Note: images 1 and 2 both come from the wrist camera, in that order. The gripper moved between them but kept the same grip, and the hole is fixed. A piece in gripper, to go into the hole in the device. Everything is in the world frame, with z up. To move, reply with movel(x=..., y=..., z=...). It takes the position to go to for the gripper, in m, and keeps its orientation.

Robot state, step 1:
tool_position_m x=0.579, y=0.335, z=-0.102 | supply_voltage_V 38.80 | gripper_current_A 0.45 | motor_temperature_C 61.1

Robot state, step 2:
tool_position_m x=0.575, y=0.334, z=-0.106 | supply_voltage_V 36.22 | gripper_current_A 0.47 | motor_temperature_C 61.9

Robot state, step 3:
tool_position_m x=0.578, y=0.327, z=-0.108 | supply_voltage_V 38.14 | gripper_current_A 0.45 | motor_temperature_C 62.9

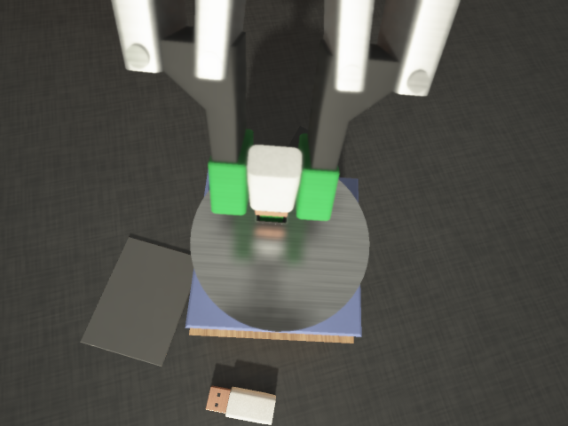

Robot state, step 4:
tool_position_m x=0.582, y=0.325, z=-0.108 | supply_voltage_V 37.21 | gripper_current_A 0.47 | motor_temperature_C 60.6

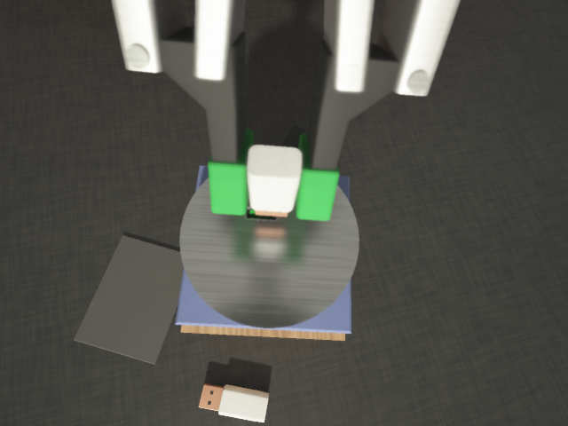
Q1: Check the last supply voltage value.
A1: 37.21 V

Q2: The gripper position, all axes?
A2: x=0.582, y=0.325, z=-0.108
